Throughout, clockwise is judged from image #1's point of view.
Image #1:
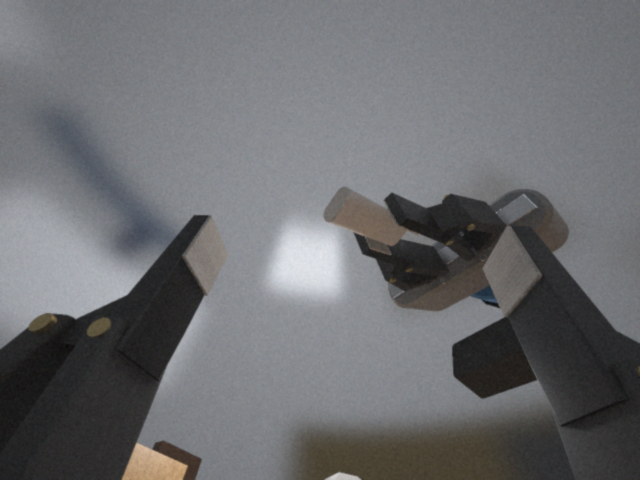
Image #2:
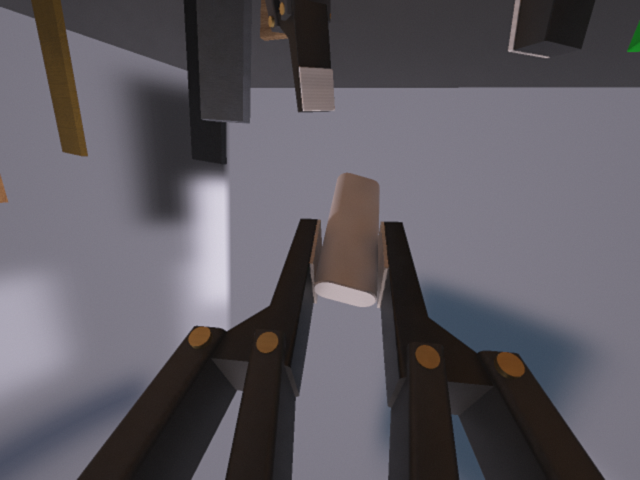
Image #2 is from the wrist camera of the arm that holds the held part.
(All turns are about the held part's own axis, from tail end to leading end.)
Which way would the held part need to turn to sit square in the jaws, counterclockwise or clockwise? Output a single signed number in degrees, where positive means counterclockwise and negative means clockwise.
-15
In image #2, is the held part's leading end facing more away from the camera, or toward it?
away
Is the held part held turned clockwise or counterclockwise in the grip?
counterclockwise
